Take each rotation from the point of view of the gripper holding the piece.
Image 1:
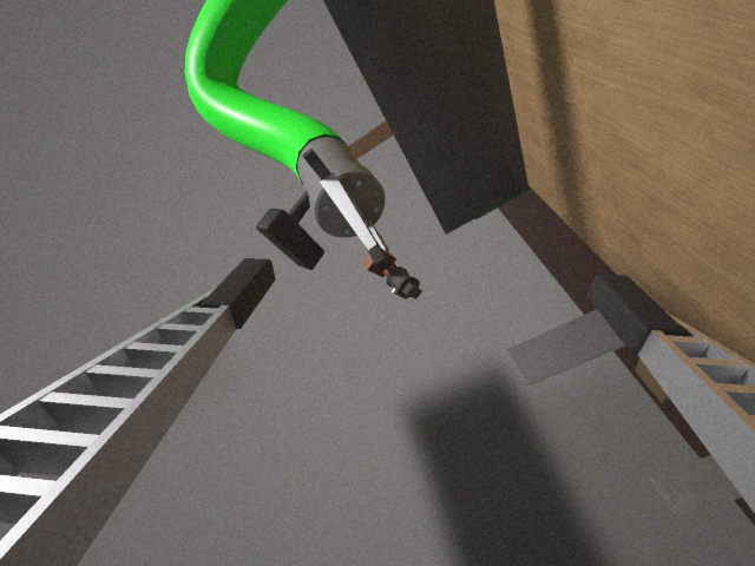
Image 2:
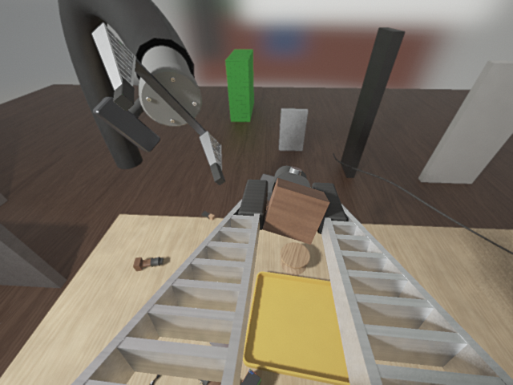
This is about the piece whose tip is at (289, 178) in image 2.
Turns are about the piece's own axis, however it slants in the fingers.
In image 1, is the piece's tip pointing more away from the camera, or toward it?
Toward
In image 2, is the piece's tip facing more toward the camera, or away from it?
Away
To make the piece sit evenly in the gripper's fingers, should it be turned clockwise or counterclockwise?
Counterclockwise
